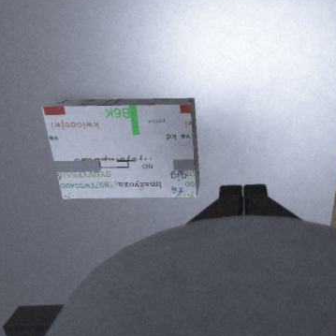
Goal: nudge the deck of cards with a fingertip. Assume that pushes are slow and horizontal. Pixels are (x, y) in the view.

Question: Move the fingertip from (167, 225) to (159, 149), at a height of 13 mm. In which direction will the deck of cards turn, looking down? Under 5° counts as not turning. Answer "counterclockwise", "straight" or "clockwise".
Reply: counterclockwise
